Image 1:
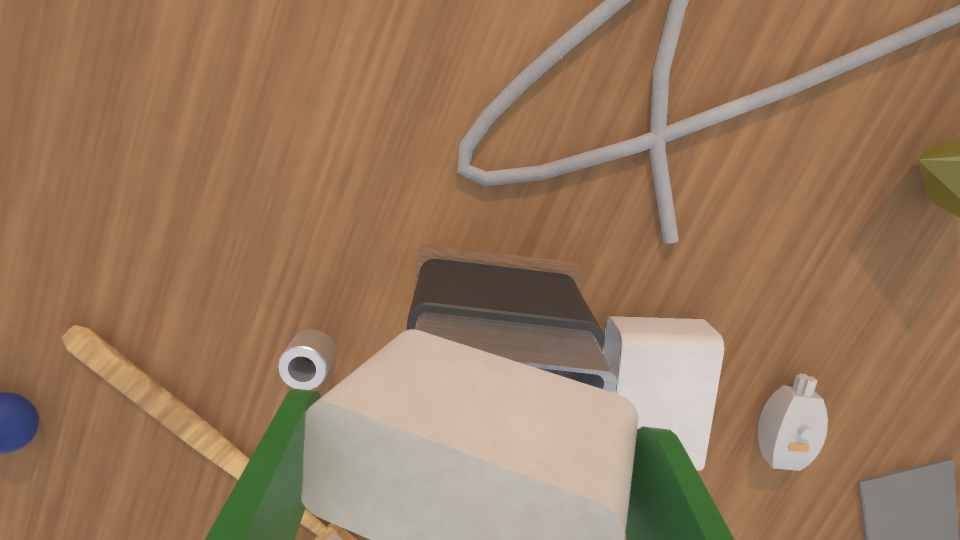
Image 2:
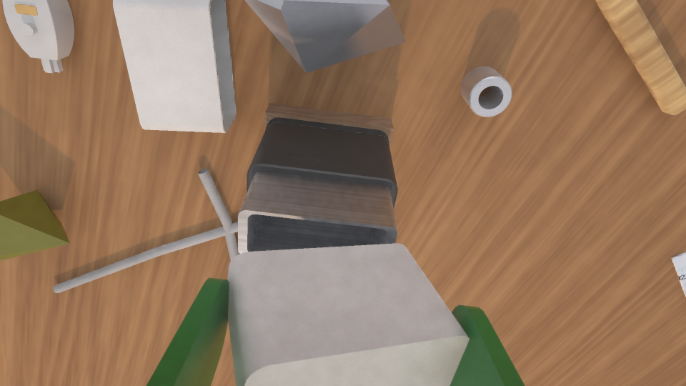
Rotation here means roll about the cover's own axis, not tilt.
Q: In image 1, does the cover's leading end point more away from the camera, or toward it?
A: away
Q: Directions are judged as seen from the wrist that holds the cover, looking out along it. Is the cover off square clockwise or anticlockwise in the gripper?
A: clockwise
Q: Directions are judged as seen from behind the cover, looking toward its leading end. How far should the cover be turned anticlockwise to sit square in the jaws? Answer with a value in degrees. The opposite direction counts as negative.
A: +3
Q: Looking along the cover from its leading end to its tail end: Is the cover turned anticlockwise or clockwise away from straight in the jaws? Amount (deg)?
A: anticlockwise, 3°
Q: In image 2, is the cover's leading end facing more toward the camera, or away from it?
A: away
